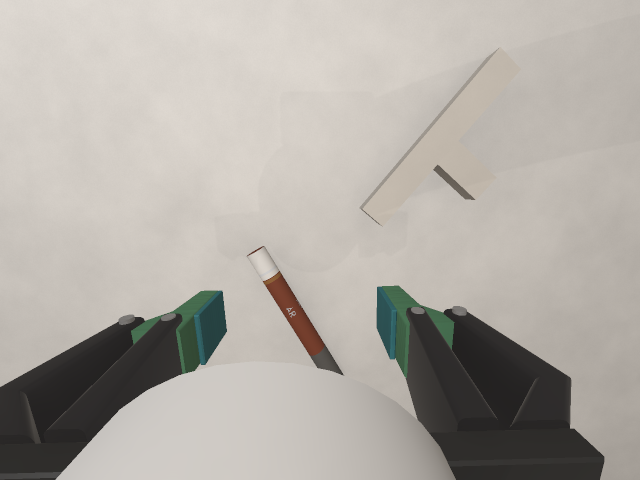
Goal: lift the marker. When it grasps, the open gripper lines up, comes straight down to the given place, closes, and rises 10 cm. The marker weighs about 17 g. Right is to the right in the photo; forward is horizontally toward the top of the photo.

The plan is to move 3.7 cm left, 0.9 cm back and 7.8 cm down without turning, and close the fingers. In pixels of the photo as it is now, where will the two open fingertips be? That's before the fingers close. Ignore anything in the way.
(216, 275) and (308, 272)

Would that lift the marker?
Yes
